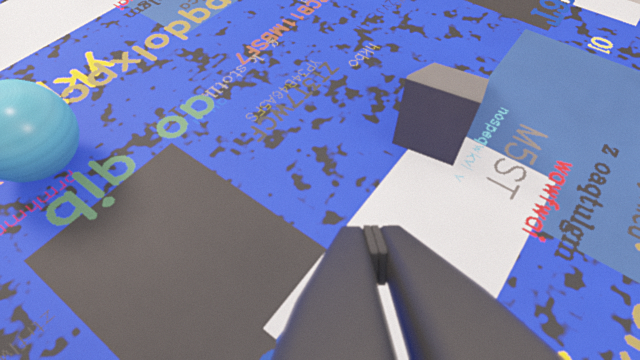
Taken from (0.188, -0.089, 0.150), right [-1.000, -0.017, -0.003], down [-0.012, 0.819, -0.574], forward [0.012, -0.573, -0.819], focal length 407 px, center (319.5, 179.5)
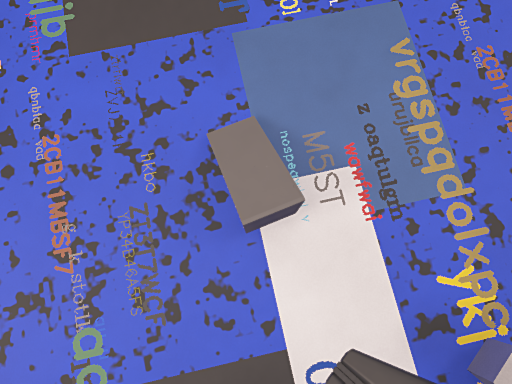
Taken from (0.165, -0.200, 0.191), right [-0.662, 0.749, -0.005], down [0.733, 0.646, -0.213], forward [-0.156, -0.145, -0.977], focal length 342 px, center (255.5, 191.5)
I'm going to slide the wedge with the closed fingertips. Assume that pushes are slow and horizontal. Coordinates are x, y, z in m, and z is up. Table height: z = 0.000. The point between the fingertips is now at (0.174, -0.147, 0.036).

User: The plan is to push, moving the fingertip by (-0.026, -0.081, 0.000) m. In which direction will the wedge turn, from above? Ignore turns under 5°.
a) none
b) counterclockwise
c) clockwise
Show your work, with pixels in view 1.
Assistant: The push goes from (370, 239) to (422, 68).
In view 1, it goes mostly up.
The center of mass is at (443, 103). Projected to the push's height, it's at (456, 65).
The push's line passes left of the center of mass.
Pushing up, left of the center of mass, turns it clockwise.
Answer: c

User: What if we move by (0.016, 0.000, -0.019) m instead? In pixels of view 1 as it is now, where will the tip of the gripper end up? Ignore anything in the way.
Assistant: (317, 263)

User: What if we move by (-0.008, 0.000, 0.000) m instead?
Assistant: (395, 240)

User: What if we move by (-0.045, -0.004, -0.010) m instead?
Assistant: (500, 244)
